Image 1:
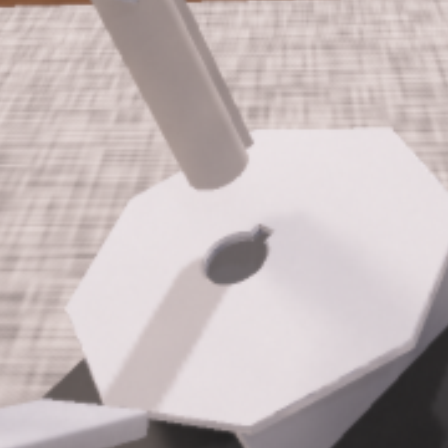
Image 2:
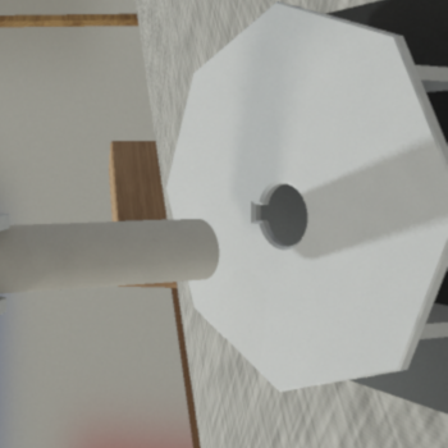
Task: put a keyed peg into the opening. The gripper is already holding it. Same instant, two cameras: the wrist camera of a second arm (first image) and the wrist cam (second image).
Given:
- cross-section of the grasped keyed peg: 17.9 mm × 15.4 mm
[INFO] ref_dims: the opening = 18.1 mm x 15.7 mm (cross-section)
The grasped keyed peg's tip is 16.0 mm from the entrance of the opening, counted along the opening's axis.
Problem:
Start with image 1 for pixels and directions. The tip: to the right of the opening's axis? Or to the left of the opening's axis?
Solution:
right

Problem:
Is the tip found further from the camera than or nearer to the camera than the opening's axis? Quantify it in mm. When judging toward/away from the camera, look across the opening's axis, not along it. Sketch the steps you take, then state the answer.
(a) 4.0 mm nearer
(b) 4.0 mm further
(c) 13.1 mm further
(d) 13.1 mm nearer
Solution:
Image 1: tip at (217, 167), opening at (234, 257)
Image 2: tip at (200, 249), opening at (281, 215)
Let g be the gap along the axis, d the offset away from image 1's camera, and s the offset to the right in image 1
s ≈ 6.1 mm
In image 1 it looks 20.6 mm out along the axis: 0.76 g + 0.65 d - 0.01 s = 20.6
In image 2 it looks 8.2 mm across the axis (down is positive): 0.86 d - 0.5 s = 8.2
Solving: g = 16.0 mm, d = 13.1 mm
Answer: c

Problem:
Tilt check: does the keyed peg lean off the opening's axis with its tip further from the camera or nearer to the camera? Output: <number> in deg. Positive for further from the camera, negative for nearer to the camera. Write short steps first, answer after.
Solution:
If it were straight, the keyed peg would be seen about 53° from end-on
It's seen about 54° from end-on
Its back end leans 54 - 53 = 1° further from the camera, so its tip points nearer to the camera
Answer: -1

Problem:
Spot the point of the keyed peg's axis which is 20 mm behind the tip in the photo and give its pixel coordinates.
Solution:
(185, 103)

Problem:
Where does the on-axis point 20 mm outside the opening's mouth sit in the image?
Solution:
(203, 197)

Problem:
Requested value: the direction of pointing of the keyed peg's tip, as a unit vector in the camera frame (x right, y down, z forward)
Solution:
[0.42, 0.68, 0.59]

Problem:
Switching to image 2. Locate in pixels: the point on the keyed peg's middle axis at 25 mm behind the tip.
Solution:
(113, 253)

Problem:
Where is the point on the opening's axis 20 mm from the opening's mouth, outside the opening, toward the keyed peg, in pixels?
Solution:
(214, 216)

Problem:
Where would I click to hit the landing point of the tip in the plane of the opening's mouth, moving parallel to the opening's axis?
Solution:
(251, 247)

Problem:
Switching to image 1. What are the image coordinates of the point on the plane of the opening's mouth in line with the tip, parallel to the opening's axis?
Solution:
(241, 215)

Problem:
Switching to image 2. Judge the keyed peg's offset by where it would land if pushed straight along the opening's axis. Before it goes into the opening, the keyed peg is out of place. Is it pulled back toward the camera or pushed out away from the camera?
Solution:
Pushed out

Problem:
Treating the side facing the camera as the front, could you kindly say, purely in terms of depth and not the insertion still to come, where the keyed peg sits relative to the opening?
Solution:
Behind it
